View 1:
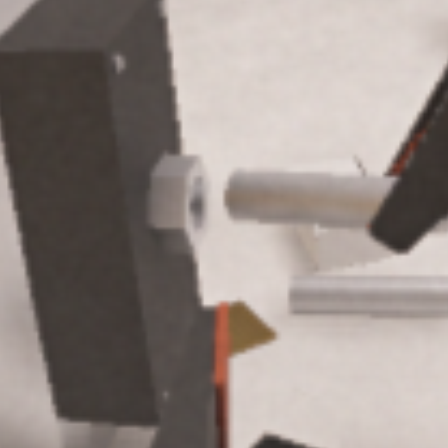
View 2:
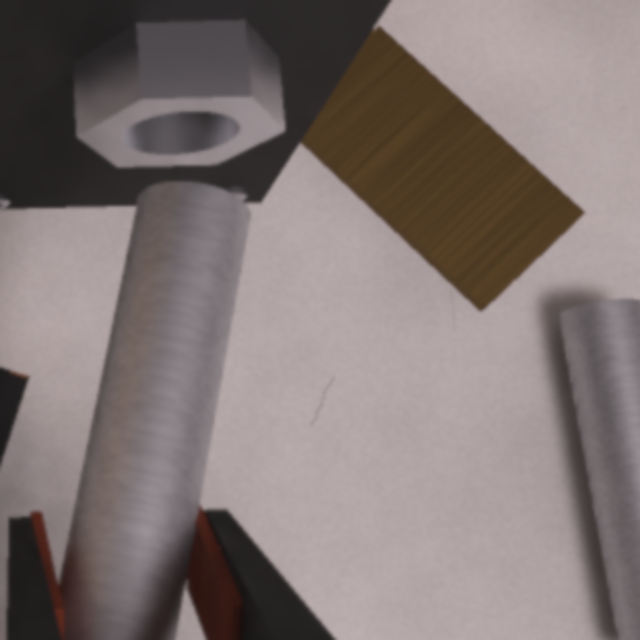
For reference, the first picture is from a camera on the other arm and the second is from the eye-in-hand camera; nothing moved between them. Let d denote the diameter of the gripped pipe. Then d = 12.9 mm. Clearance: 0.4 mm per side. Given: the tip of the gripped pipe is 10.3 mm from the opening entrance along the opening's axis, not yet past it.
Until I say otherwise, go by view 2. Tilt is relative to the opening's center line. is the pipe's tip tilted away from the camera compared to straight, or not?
yes
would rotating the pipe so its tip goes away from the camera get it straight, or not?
no
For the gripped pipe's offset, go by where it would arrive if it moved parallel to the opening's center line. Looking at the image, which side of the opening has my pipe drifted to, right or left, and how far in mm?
Right, 0.8 mm
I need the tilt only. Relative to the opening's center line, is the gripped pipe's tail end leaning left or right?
Left
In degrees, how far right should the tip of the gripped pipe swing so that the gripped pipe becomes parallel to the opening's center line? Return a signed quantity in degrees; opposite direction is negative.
-13.2
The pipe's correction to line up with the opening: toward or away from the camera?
Away
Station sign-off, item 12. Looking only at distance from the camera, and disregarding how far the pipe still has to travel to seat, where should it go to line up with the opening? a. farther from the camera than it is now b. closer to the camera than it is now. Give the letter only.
a
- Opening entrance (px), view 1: [198, 204]
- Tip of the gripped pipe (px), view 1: [237, 195]
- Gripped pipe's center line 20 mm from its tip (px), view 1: [310, 199]
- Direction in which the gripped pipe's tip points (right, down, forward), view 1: [-0.86, -0.03, 0.51]
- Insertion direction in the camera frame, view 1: [-0.97, -0.02, 0.25]
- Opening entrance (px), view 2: [180, 133]
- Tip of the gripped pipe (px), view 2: [193, 208]
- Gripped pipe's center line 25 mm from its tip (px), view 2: [155, 409]
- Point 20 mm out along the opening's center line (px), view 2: [192, 296]
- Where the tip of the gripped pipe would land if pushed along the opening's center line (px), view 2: [187, 125]
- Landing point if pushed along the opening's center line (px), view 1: [197, 193]
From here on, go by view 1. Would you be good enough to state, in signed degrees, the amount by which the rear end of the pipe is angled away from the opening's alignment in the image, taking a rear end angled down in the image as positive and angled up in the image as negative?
+1.6°
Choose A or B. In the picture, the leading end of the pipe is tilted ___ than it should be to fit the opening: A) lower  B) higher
B
